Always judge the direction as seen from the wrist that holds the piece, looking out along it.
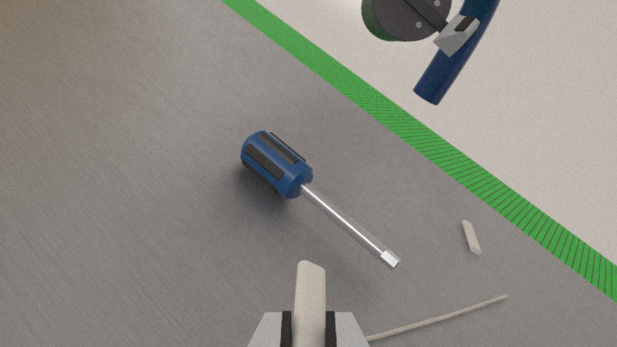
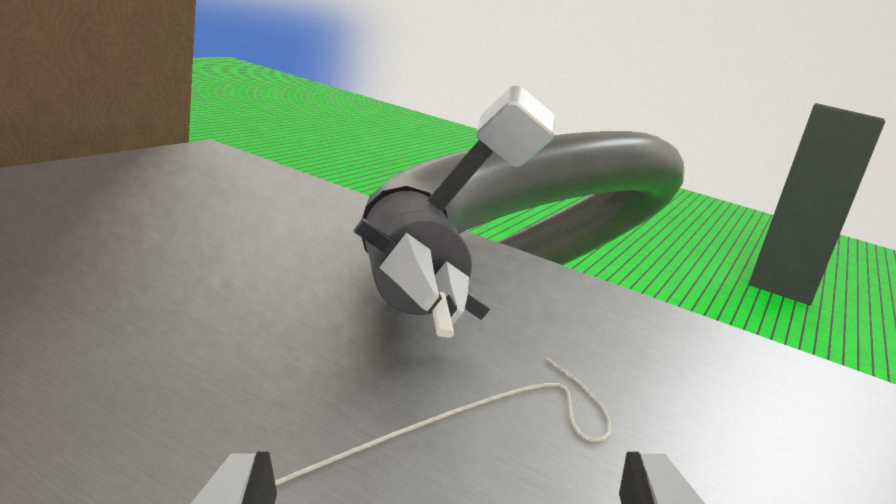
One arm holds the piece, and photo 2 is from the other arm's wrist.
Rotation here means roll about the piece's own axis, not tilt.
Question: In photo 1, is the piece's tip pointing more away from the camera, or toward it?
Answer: away
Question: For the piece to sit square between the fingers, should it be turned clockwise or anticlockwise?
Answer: anticlockwise
